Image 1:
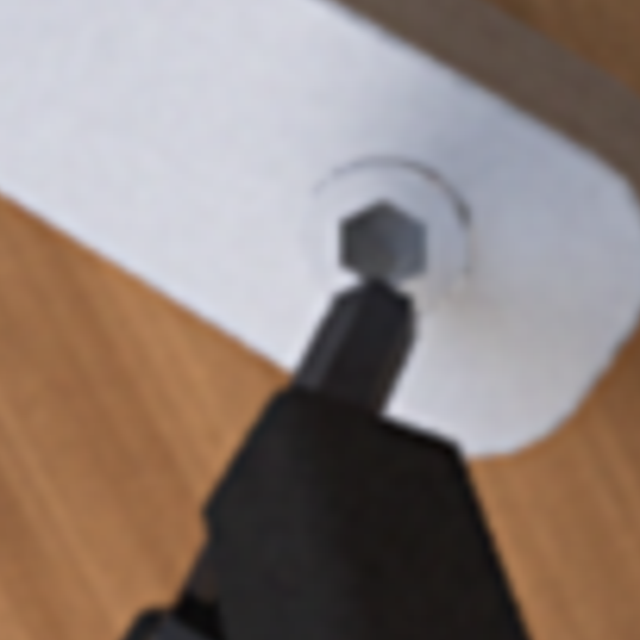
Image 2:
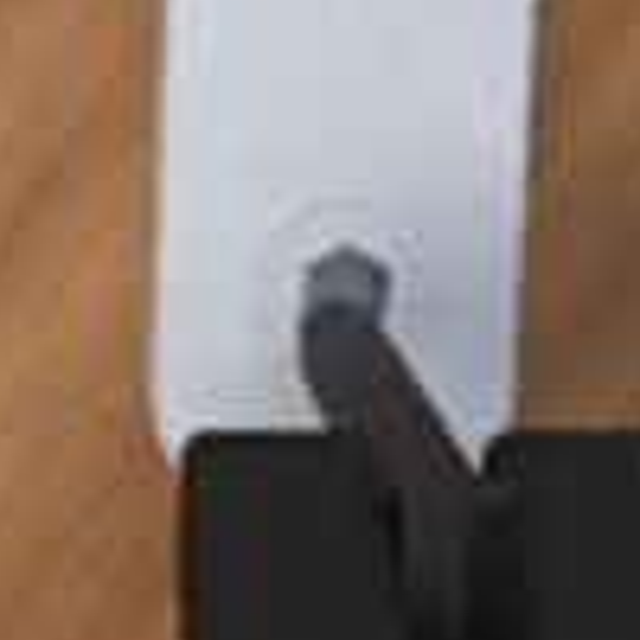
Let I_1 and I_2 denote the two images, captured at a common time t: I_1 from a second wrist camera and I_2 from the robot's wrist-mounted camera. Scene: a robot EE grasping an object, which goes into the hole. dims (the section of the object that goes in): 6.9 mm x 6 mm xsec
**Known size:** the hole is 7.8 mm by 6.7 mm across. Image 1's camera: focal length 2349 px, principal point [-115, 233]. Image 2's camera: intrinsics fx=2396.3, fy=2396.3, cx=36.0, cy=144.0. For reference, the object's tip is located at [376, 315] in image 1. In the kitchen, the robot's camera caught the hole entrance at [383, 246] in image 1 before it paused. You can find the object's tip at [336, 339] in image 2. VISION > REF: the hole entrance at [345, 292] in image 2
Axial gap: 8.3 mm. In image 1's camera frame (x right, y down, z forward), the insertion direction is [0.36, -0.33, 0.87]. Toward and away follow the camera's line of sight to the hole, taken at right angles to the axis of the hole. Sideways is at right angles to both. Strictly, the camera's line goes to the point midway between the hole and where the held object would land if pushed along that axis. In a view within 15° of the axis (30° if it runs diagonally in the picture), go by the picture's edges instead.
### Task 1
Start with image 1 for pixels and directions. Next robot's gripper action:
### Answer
Move the object 1.9 mm left and 1.9 mm closer to the camera. Then push it straight in.

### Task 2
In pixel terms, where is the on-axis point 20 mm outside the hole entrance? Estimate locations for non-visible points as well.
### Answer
[331, 341]

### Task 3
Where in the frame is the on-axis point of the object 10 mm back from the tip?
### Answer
[351, 368]

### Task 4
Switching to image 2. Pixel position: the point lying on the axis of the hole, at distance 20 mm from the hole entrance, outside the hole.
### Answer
[382, 345]

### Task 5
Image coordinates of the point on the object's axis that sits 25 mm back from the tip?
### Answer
[381, 422]

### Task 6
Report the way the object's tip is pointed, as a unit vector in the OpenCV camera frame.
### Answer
[0.01, -0.13, 0.99]

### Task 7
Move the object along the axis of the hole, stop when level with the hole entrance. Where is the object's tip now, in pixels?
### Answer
[322, 318]

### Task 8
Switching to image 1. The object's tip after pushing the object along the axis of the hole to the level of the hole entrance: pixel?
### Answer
[395, 277]

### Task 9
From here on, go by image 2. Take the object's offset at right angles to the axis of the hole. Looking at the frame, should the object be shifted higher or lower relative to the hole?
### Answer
Higher

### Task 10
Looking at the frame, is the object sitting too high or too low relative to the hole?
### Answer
Too low
